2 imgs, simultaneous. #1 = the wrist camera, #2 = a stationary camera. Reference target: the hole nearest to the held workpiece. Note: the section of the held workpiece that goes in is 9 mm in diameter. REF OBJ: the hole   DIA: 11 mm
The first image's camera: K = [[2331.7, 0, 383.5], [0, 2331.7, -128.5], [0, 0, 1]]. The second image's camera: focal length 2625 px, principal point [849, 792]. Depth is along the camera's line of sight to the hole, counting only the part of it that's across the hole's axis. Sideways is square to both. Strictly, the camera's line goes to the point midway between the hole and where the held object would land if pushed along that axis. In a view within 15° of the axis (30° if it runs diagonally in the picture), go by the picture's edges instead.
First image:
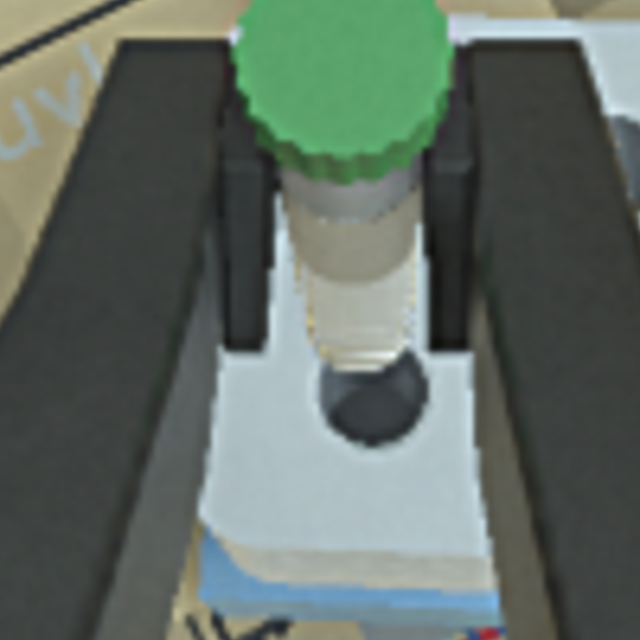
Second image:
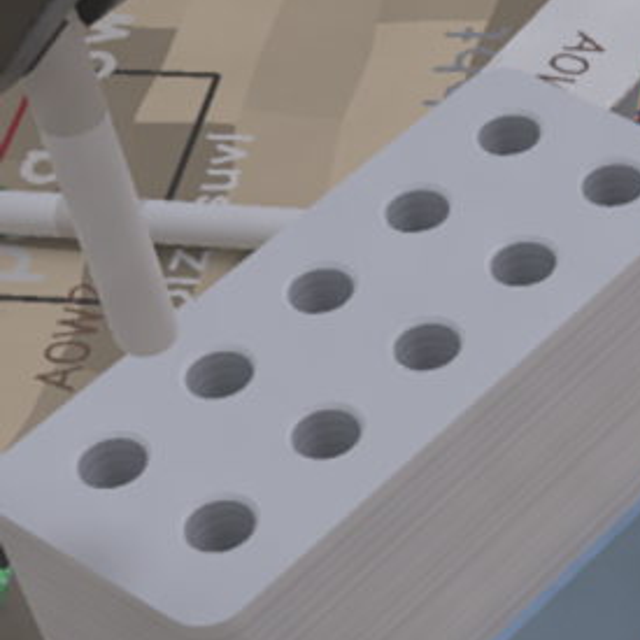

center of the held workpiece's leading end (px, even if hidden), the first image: [359, 319]
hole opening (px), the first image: [372, 388]
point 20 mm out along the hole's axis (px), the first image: [371, 355]
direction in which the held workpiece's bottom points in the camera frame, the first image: [0.00, 0.36, 0.93]
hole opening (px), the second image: [218, 522]
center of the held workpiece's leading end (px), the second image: [148, 336]
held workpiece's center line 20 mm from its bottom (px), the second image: [110, 225]
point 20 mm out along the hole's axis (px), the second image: [185, 428]
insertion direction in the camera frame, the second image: [0.04, 0.60, 0.80]
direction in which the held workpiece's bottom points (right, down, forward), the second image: [0.04, 0.60, 0.80]
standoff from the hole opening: 38.7 mm
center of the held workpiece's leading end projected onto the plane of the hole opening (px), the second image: [214, 526]
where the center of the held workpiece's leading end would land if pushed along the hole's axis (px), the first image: [364, 389]
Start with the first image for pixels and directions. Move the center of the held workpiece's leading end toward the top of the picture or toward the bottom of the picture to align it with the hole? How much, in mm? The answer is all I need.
0.0 mm
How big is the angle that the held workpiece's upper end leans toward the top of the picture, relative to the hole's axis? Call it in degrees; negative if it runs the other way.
0
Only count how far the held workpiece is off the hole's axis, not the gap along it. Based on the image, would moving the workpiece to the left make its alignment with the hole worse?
Yes
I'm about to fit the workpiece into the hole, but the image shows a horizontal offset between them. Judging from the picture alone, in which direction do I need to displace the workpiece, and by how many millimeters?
Right, 0.9 mm.
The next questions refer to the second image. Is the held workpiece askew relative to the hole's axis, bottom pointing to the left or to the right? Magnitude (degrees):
0 degrees
